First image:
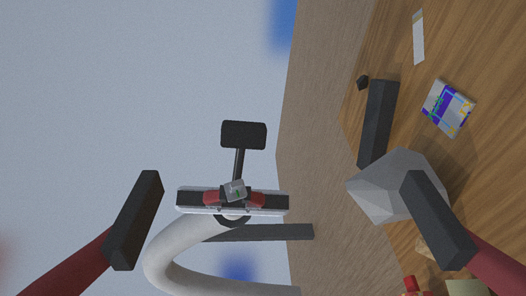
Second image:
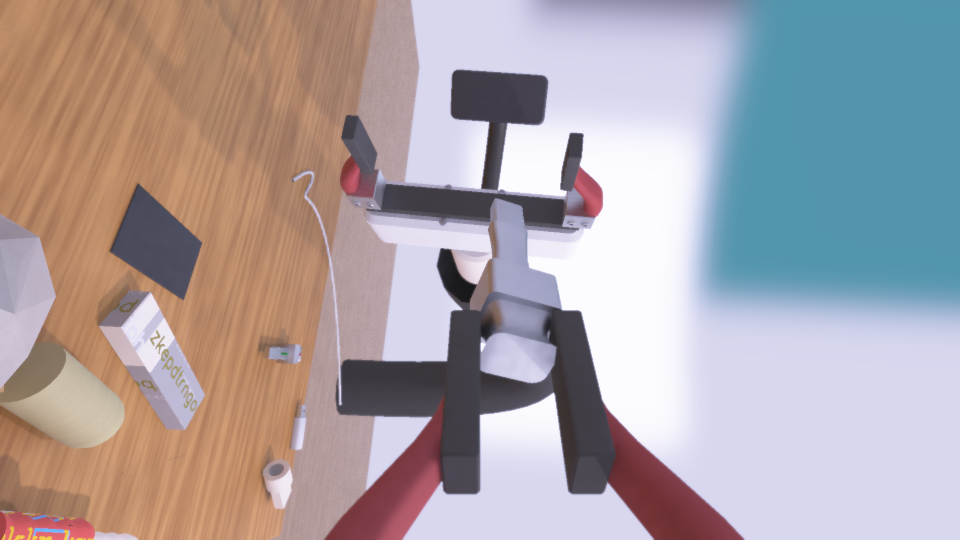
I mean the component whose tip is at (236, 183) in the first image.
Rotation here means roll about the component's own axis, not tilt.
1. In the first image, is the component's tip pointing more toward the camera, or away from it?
toward
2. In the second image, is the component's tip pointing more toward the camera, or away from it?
away
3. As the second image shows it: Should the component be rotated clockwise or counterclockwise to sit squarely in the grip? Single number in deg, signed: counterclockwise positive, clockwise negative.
+19
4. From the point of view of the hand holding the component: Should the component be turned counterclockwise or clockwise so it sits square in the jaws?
counterclockwise
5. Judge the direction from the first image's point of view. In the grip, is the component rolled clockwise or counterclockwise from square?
counterclockwise
